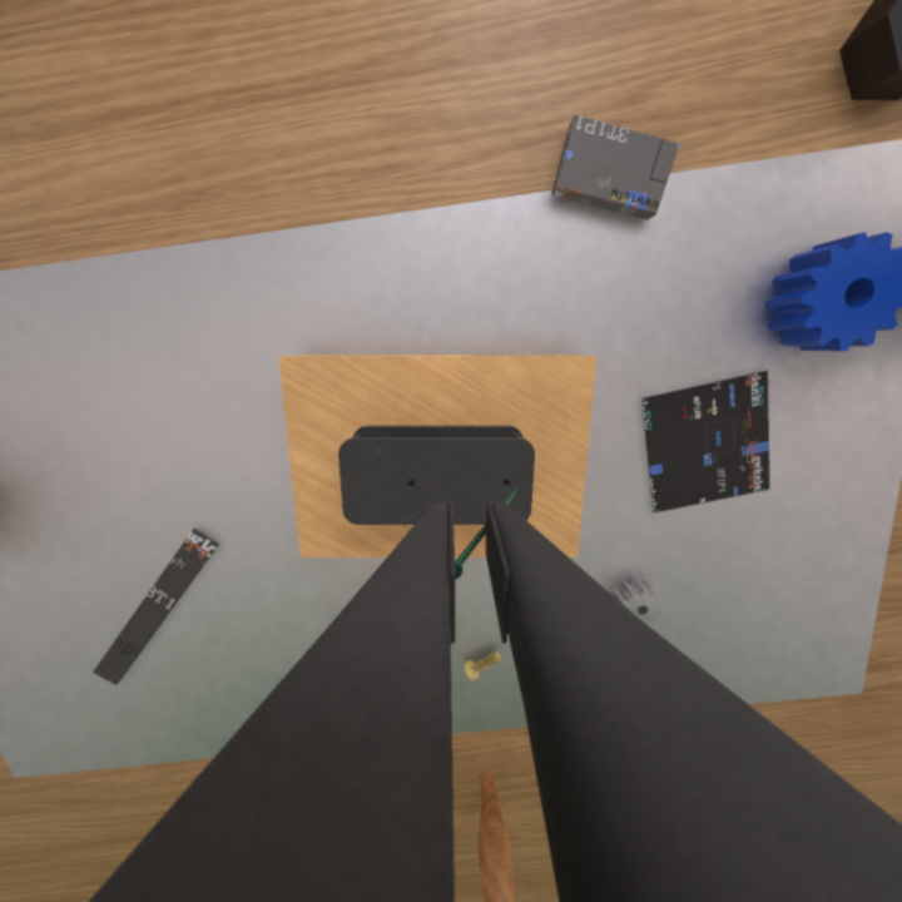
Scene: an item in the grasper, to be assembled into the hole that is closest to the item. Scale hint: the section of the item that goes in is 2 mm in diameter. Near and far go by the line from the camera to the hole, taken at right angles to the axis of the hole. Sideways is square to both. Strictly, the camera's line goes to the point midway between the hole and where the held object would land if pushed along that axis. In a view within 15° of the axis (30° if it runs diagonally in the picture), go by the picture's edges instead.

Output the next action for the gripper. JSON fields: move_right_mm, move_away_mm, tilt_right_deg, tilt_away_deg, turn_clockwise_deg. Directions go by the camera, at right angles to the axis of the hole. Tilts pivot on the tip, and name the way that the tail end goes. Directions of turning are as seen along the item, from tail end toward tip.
{"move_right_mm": -3.6, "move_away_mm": 0.6, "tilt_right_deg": 18, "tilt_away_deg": 14, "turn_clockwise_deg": 0}

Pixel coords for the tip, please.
(517, 487)

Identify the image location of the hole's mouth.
(506, 483)

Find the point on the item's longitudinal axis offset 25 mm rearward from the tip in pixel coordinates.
(502, 506)

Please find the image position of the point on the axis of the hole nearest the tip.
(510, 492)

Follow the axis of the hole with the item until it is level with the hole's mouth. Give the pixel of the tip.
(513, 479)
